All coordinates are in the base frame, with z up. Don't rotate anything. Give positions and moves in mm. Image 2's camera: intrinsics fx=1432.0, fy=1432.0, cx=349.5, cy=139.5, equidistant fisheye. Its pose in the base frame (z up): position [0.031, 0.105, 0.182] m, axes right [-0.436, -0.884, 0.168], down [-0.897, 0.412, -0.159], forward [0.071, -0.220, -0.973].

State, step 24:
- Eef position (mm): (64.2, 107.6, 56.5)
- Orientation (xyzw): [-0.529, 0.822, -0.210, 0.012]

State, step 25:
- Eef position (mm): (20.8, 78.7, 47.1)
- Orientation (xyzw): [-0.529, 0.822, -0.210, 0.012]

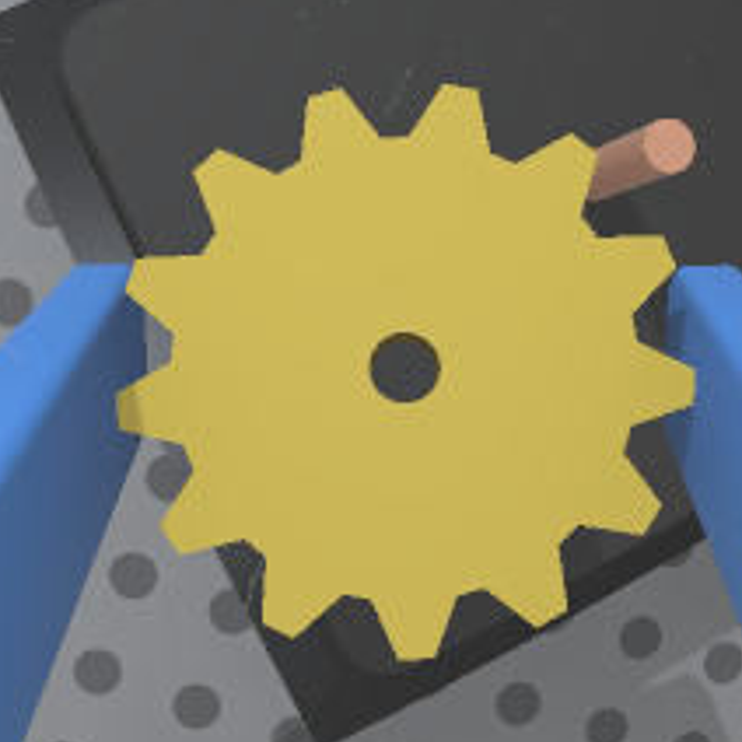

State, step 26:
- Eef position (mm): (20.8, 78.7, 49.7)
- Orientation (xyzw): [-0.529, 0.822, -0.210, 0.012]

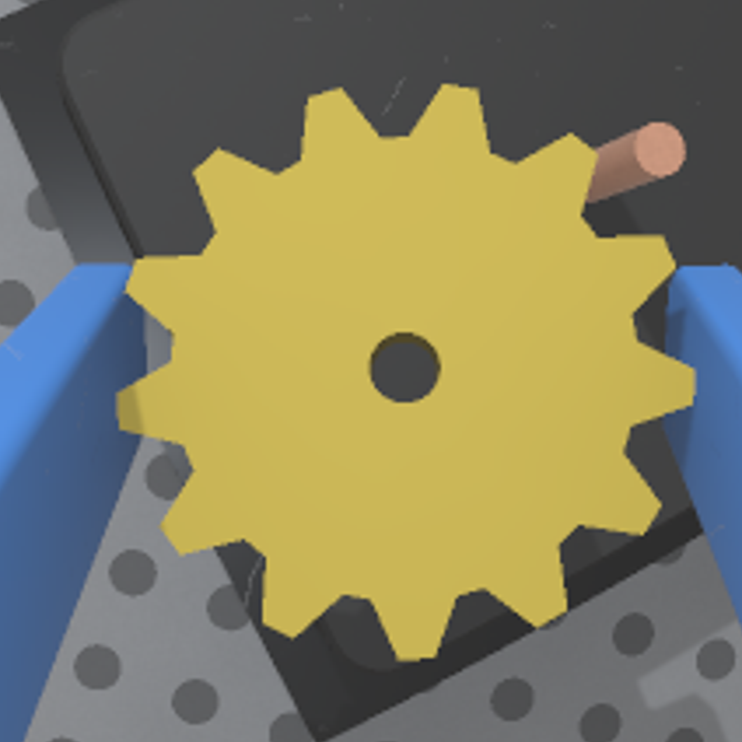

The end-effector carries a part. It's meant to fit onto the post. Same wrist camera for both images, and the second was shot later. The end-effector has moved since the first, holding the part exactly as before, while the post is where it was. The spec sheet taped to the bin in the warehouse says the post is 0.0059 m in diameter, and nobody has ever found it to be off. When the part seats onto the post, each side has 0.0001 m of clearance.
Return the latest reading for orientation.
[-0.529, 0.822, -0.210, 0.012]

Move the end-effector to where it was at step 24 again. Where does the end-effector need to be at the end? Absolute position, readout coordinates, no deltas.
(64.2, 107.6, 56.5)

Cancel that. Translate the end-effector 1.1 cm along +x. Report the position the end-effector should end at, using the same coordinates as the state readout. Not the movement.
(31.8, 78.7, 49.7)
